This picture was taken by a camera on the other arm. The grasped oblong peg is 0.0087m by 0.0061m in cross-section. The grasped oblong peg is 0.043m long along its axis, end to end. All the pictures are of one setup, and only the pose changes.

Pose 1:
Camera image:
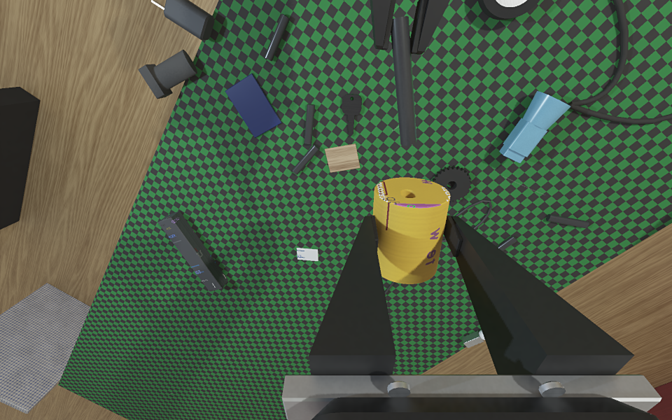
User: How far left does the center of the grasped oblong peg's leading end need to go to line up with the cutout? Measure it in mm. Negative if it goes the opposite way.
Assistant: -2
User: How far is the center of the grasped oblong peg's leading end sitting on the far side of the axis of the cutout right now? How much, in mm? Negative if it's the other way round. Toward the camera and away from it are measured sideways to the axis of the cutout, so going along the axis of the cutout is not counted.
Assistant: 5

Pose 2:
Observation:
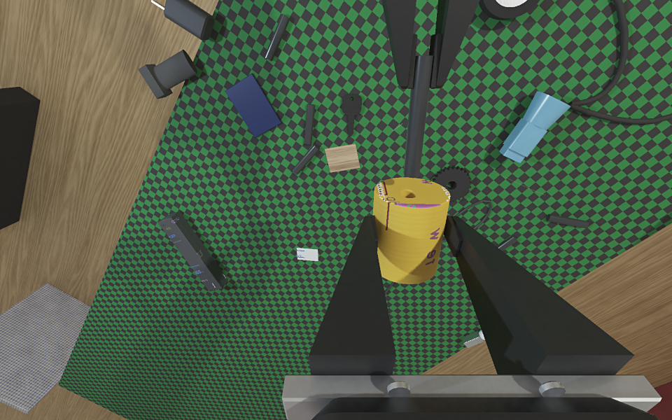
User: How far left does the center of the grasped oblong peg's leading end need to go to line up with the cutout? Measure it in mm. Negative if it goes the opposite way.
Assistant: 0
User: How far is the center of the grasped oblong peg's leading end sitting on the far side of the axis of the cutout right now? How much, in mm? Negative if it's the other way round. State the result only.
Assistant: 2

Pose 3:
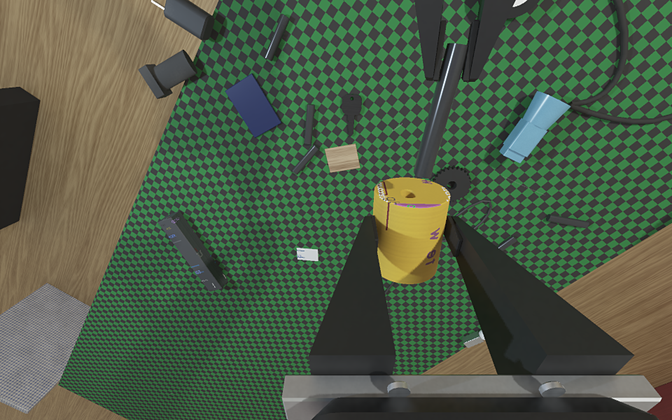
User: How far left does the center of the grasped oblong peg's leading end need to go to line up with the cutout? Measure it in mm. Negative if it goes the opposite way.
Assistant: 4
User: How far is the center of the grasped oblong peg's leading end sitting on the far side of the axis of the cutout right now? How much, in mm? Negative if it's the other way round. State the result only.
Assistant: -7

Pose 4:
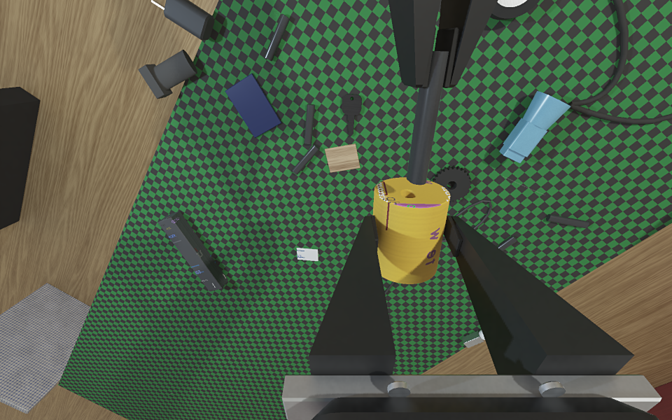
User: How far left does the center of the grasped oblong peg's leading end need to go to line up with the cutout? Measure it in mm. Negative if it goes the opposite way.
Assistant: 2
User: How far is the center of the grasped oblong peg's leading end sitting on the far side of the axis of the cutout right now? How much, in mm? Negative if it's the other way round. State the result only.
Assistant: -8

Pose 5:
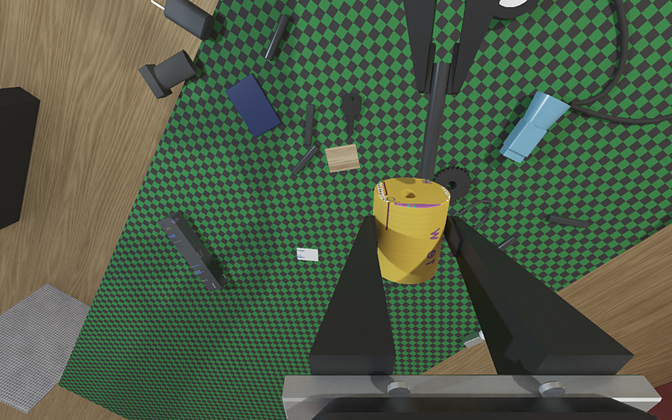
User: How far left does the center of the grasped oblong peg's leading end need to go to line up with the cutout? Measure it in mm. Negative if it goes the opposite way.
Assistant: 6
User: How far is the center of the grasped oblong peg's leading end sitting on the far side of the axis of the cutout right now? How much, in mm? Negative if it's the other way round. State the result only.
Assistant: 8

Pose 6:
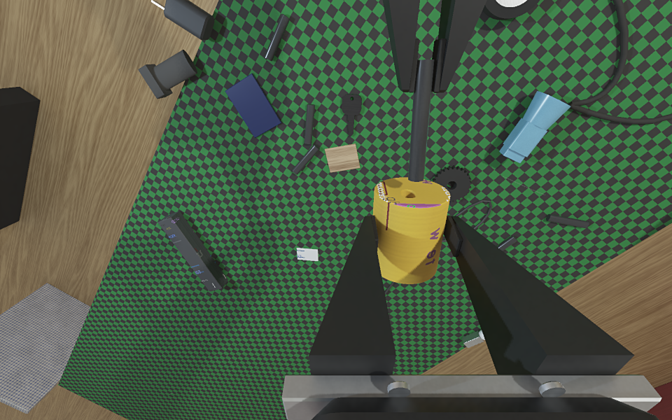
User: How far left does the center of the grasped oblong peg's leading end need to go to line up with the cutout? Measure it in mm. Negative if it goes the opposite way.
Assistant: 2

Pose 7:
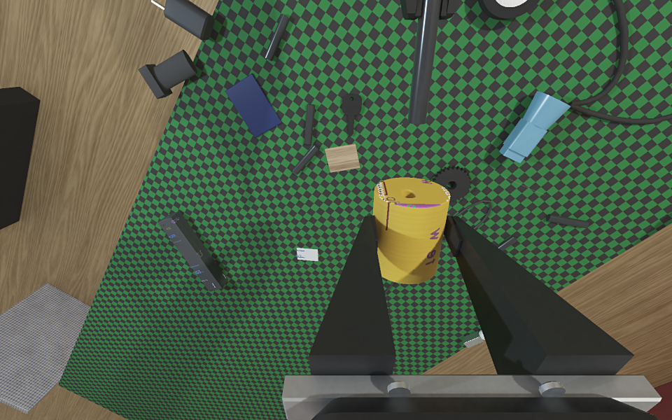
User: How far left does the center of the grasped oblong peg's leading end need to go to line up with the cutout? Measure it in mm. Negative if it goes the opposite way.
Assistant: 0
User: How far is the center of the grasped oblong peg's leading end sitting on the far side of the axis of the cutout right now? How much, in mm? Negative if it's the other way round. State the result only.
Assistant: 0
